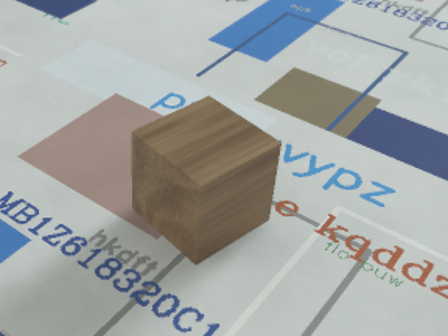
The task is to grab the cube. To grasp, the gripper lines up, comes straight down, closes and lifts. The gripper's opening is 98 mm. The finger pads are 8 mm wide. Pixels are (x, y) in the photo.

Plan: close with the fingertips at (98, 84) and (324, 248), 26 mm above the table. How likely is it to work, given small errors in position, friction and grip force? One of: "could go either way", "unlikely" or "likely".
likely
